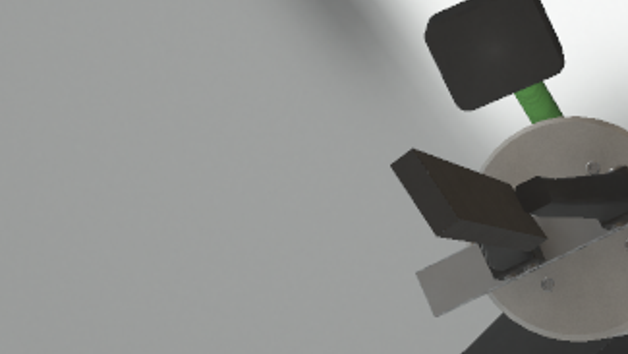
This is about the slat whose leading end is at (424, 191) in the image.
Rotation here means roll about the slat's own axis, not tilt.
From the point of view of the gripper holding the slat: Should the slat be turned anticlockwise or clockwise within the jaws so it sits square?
anticlockwise
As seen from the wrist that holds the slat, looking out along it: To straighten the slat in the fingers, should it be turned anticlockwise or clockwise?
anticlockwise
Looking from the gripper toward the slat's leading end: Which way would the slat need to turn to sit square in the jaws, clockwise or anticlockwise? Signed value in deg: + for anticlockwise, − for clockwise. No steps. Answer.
9
